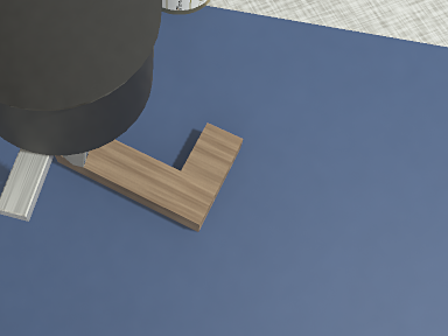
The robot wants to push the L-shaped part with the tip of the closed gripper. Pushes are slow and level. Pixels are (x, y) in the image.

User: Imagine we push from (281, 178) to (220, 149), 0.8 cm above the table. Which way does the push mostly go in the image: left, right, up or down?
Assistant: left

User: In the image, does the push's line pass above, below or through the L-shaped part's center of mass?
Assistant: Above it

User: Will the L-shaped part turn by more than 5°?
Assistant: Yes.
